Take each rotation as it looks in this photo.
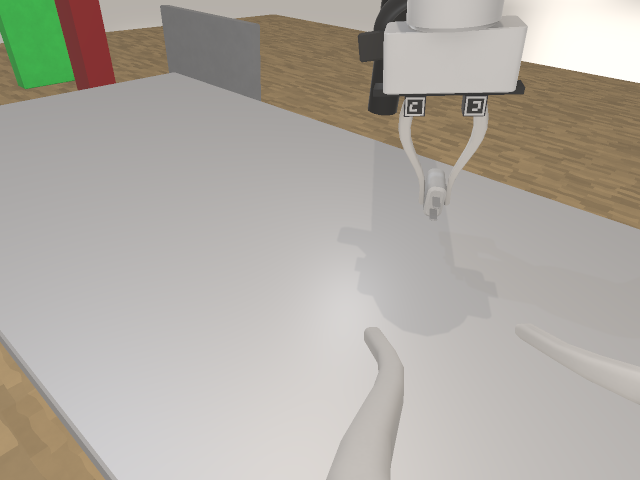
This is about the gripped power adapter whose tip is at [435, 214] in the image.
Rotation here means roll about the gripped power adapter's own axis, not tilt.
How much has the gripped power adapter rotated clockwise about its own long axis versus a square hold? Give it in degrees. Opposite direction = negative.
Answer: 7.3
